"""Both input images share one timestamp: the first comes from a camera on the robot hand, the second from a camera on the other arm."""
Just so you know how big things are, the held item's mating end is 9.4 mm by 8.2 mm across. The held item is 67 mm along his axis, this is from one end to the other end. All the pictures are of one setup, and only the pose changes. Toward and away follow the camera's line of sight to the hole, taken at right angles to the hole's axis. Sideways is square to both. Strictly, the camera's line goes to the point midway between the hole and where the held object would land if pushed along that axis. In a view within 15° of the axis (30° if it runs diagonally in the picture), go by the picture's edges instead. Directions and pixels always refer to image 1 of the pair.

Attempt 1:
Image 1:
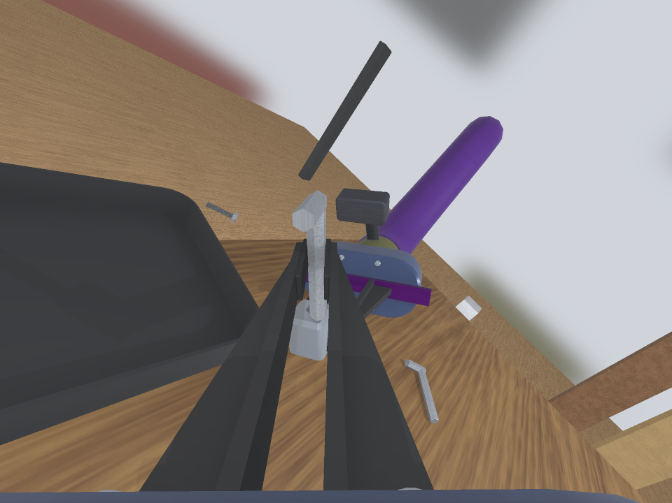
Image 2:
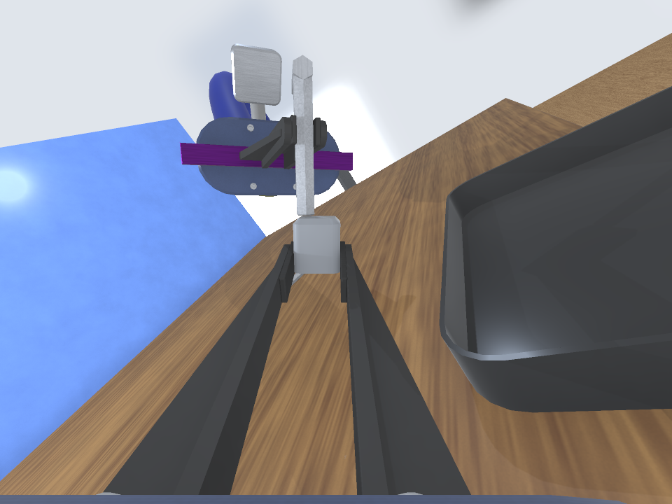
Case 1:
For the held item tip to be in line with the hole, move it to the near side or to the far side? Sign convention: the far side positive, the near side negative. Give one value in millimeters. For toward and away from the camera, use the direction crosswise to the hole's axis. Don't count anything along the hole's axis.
7.2

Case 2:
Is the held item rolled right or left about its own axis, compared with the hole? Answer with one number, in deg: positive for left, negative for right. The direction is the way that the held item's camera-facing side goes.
-10

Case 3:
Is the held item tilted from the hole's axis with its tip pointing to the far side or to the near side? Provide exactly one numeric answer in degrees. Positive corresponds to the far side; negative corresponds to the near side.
0

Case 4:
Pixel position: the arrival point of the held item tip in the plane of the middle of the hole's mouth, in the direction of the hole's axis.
(318, 317)

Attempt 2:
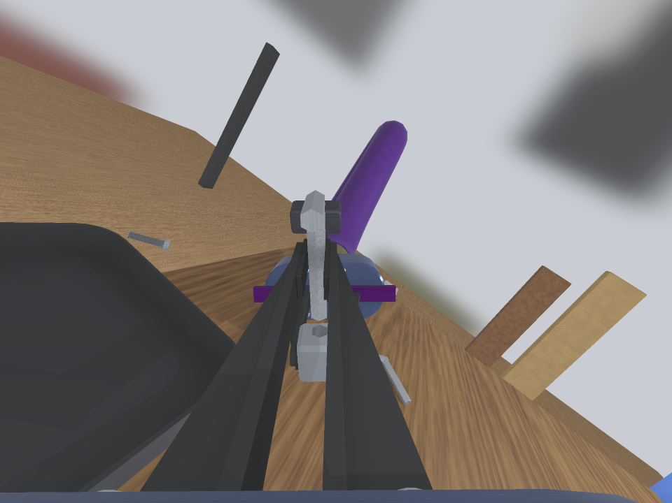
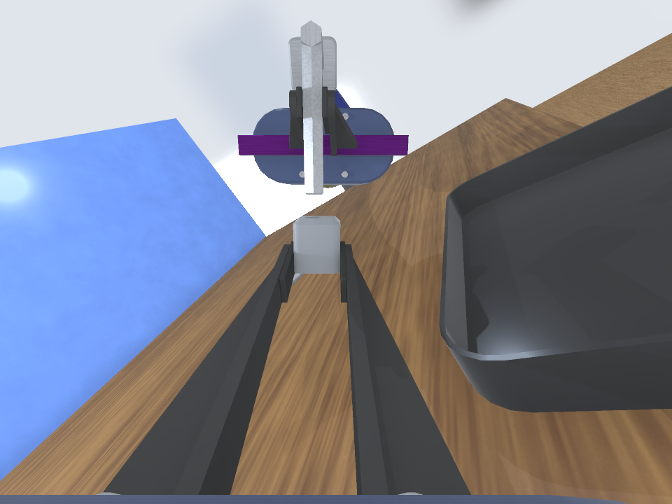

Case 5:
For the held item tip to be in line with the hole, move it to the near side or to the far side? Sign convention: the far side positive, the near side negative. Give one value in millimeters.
0.0

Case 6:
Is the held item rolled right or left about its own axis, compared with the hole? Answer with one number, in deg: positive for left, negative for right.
0

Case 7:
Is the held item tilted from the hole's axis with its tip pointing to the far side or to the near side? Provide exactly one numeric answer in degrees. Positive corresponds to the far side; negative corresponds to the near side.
0

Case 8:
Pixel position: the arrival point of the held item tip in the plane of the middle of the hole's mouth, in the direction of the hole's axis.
(319, 331)

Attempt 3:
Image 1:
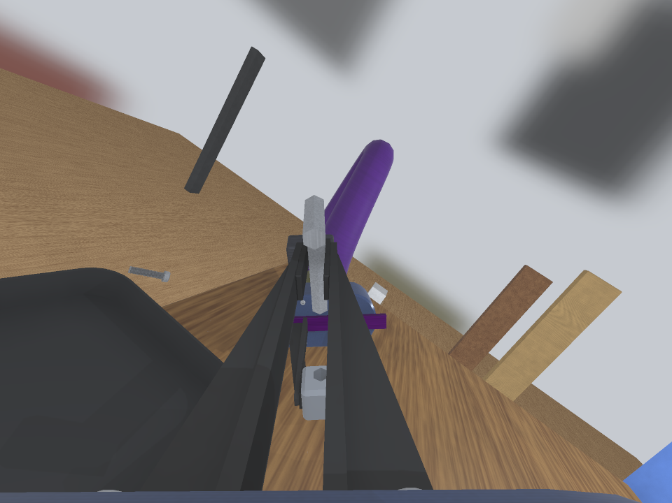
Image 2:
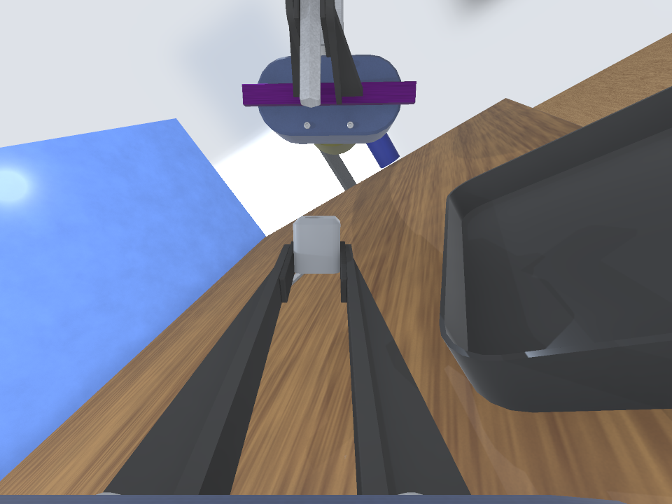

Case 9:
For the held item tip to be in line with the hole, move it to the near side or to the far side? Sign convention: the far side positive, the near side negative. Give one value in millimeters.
-4.2

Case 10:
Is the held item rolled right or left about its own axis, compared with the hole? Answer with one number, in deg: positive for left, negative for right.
0

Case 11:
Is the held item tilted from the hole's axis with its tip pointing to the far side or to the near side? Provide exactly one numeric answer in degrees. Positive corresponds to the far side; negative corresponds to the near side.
11

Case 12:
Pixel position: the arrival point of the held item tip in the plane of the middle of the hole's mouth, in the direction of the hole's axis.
(322, 368)

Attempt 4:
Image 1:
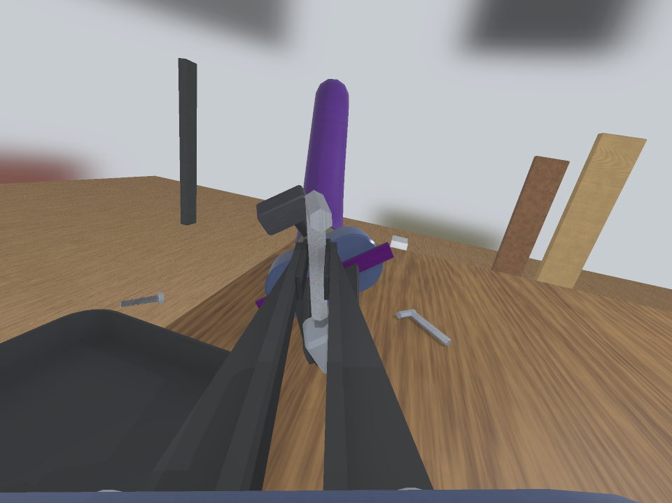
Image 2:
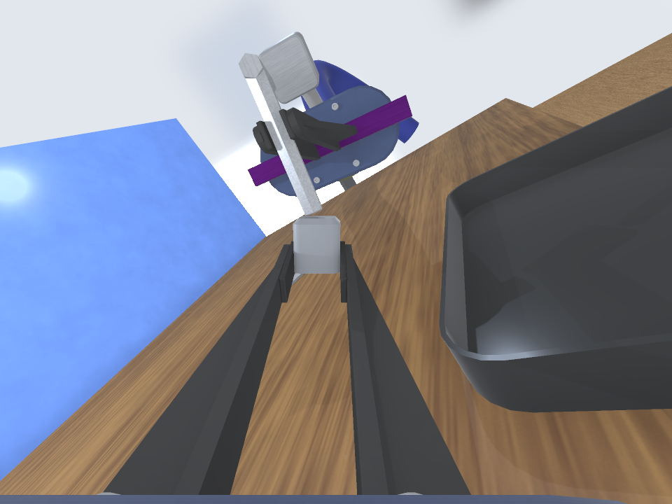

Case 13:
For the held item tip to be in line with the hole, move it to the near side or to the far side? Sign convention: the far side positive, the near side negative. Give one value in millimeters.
-1.7

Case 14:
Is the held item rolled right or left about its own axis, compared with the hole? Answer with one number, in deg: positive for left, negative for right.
1

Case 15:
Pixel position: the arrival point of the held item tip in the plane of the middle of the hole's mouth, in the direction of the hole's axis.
(321, 318)
